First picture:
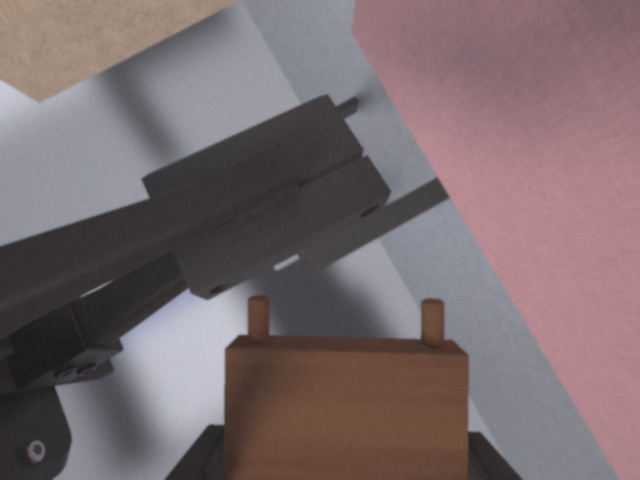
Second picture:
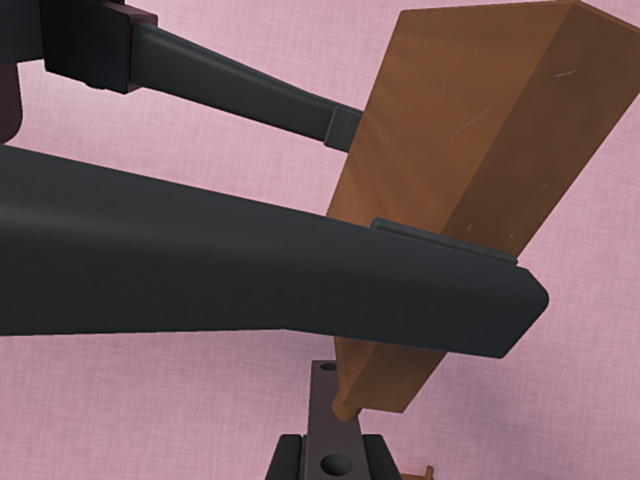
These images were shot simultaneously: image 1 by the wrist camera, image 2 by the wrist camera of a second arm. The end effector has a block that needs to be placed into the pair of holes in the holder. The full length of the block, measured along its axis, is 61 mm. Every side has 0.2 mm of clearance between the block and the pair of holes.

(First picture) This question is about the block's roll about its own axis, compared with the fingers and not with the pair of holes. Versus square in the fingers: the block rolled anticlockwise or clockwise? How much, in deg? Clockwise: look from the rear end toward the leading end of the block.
Anticlockwise, 1°
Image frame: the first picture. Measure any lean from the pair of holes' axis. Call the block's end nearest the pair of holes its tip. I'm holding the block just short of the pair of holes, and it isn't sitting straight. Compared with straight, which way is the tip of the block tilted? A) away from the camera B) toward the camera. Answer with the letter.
B
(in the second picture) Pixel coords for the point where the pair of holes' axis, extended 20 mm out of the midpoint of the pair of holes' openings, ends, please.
(332, 309)
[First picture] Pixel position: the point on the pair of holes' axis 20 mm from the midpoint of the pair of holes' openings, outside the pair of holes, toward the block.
(341, 328)
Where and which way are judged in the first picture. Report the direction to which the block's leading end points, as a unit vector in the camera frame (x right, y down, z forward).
[0.01, -1.00, -0.01]
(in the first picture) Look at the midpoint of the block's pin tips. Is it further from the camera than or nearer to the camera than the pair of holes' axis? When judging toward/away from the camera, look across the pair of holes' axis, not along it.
Further
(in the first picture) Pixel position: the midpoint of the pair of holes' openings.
(297, 248)
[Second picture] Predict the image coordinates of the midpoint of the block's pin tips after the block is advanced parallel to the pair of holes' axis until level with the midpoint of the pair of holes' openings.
(334, 394)
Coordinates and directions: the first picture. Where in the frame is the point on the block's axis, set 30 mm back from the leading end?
(343, 435)
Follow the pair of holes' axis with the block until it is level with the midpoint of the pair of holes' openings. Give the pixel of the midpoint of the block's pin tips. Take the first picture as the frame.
(312, 241)
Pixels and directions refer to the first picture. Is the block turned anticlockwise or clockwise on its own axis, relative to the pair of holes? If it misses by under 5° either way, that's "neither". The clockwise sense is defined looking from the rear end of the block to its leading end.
Anticlockwise
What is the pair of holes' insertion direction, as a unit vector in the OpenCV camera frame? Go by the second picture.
[0.00, 1.00, 0.05]
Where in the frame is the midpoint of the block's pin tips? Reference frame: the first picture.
(344, 298)
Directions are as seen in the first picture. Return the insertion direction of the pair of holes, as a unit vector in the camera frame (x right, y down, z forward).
[-0.48, -0.84, 0.25]
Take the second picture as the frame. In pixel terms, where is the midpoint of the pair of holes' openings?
(332, 403)
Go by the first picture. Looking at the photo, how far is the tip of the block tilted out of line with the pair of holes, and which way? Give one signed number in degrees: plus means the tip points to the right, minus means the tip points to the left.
29°
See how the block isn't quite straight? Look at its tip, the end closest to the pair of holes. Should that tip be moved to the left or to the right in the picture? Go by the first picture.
Left
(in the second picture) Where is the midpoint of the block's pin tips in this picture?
(334, 329)
